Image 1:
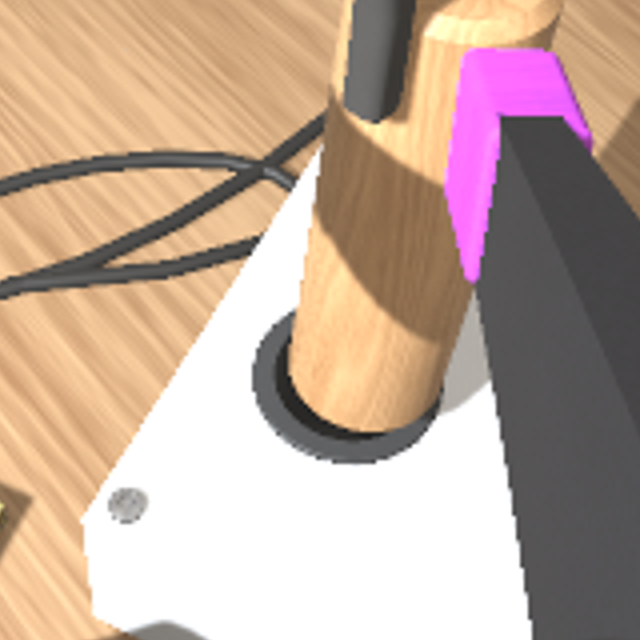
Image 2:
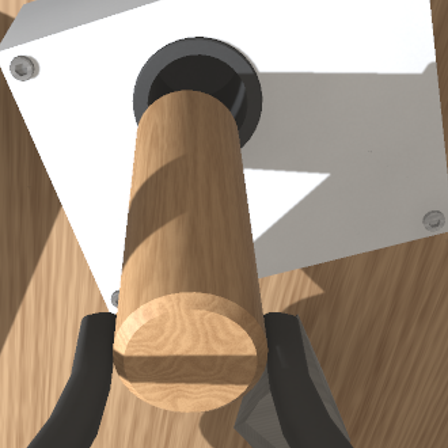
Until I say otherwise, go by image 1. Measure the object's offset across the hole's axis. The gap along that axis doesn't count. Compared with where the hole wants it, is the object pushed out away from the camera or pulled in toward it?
Pulled in
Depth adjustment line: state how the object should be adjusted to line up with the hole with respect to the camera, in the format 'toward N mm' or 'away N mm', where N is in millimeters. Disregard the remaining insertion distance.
away 4.7 mm
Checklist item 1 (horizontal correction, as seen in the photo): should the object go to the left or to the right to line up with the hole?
Left
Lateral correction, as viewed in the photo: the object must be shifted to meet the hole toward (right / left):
Left
